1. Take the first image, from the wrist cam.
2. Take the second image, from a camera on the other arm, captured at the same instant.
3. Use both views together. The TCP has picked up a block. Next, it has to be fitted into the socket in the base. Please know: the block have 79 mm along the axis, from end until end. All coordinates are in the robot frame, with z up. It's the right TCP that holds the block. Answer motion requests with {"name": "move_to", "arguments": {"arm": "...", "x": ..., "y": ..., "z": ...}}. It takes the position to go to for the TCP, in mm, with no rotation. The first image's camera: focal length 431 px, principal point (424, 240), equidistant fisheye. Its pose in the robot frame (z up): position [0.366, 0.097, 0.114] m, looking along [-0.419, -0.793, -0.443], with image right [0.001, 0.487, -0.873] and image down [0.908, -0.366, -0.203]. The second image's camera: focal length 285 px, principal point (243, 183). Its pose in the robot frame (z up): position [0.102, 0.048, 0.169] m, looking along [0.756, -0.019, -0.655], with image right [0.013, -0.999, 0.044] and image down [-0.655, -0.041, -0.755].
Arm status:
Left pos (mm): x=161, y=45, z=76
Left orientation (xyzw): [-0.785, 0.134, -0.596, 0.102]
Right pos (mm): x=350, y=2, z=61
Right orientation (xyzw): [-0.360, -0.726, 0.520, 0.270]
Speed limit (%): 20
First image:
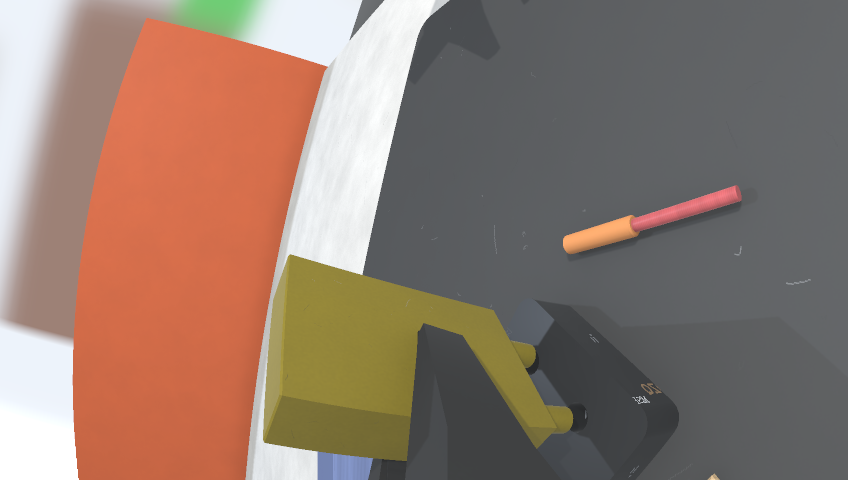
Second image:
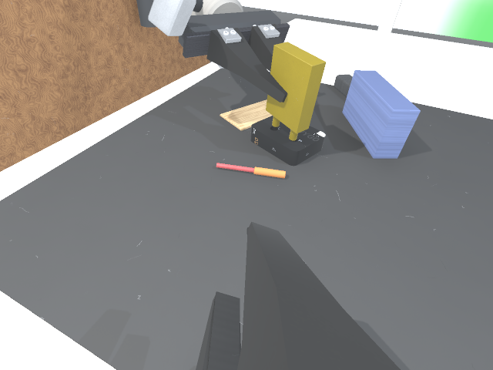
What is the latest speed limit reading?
20%
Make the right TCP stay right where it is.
{"name": "move_to", "arguments": {"arm": "right", "x": 350, "y": 2, "z": 61}}
